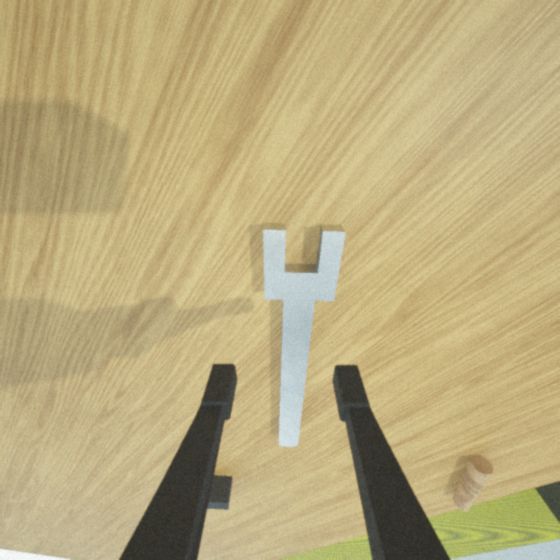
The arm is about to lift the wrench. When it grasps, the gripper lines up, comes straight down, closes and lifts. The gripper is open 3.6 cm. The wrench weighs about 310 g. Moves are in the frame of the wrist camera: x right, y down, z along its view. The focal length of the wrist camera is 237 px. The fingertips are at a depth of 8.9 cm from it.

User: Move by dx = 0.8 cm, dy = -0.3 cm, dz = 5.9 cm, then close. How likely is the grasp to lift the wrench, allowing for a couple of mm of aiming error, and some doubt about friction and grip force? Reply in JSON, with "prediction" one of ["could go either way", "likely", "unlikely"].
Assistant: {"prediction": "likely"}

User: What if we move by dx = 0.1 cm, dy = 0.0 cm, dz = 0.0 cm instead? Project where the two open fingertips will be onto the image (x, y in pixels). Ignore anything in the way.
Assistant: (239, 371) and (336, 372)

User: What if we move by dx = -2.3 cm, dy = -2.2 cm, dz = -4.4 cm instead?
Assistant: (75, 344) and (263, 345)
